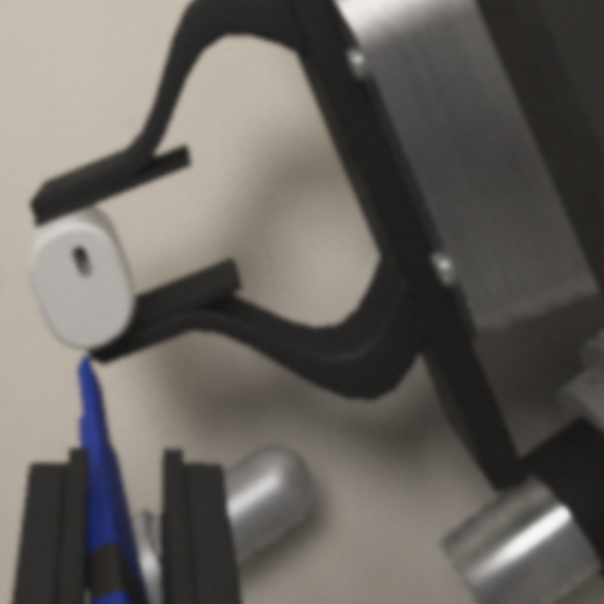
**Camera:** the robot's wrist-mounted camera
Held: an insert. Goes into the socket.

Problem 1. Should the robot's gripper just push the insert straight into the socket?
Not yet. Tilt the insert's tail end 7.2 degrees left and 18.3 degrees closer to the camera, pivoting on its tip. Move the insert 1.1 mm left and 1.1 mm farther from the camera. Then guide it straight in.
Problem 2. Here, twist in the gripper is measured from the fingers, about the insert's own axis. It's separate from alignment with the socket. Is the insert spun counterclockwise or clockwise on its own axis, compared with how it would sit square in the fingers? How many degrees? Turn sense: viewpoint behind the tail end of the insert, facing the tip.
counterclockwise, 20.7 degrees
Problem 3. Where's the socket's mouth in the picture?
(82, 262)
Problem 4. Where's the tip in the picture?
(87, 361)
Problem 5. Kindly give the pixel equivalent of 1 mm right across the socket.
6.2
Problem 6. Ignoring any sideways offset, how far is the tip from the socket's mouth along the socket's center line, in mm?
42.2 mm
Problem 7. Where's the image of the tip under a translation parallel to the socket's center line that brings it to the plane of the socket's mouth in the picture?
(89, 255)
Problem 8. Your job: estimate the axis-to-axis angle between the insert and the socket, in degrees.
19.7 degrees
